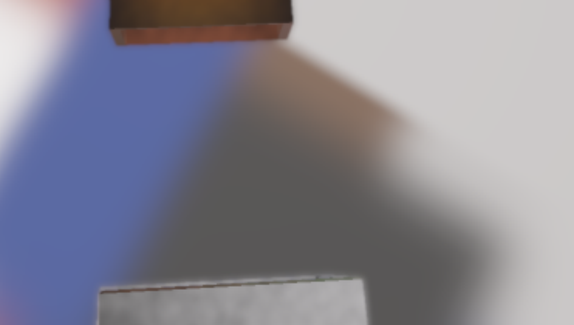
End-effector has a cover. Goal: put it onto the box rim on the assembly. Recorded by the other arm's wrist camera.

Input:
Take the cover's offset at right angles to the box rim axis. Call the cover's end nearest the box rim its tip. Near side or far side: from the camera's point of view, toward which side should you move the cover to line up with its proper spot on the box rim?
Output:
Near side
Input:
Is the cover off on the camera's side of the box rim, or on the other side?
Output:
the other side
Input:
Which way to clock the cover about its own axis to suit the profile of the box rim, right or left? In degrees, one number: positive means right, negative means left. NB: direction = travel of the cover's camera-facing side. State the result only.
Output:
-9
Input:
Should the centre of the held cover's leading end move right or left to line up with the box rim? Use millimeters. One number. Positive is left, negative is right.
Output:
1.9
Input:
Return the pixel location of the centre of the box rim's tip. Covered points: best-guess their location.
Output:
(202, 34)
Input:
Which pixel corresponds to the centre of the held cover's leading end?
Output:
(224, 281)
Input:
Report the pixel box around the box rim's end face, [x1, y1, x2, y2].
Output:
[108, 22, 294, 46]
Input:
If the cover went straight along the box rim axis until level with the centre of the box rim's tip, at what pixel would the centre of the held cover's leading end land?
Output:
(215, 39)
